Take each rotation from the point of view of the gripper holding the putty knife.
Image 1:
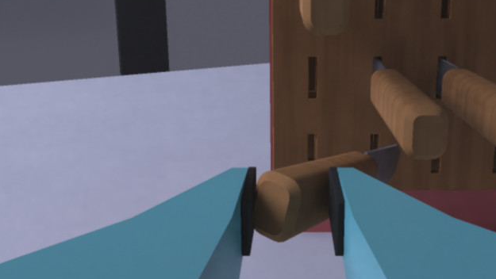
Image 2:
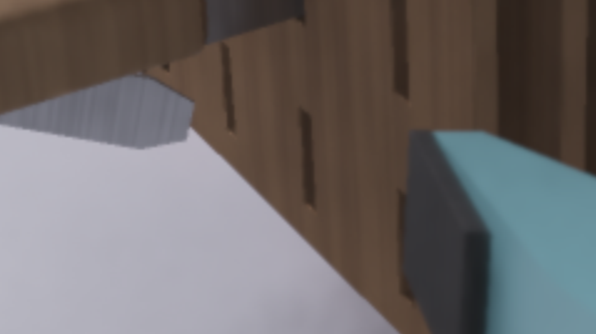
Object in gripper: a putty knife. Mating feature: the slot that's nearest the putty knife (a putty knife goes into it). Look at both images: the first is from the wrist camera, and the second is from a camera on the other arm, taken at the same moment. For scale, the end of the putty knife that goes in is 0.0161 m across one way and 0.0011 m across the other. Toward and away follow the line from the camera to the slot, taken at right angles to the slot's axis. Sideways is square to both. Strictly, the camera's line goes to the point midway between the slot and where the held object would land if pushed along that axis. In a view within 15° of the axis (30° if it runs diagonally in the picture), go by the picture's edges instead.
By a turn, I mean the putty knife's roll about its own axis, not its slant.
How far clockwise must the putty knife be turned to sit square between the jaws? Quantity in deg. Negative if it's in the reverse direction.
-15.8
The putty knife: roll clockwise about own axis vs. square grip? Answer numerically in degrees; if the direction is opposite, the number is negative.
15.8
